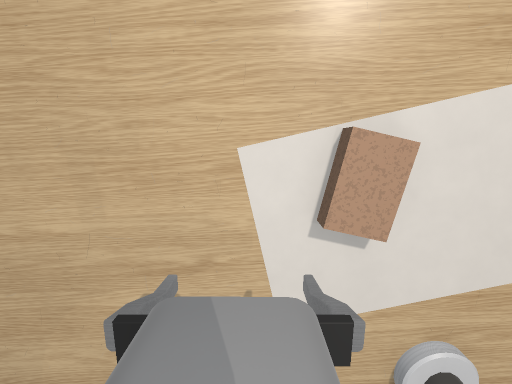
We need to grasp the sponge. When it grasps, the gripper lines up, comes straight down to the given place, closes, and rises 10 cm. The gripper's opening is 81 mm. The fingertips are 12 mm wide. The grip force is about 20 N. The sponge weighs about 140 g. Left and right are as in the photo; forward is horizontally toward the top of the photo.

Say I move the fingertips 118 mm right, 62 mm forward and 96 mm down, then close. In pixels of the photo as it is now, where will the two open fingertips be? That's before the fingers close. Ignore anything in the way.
[325, 171] and [408, 171]

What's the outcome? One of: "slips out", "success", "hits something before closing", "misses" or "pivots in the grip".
success
